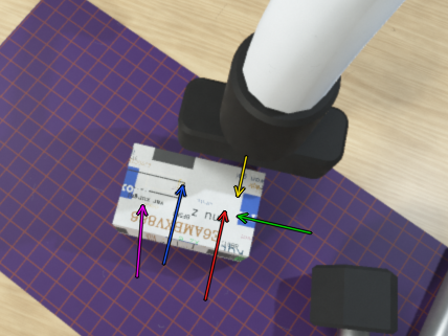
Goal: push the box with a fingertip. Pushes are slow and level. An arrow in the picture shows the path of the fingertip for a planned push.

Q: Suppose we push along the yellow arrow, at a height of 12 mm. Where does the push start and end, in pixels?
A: From (246, 156) to (237, 195)

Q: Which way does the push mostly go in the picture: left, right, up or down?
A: down

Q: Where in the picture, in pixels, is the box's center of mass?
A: (189, 204)

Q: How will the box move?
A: It slides, and turns clockwise by about 10° (seen from above).
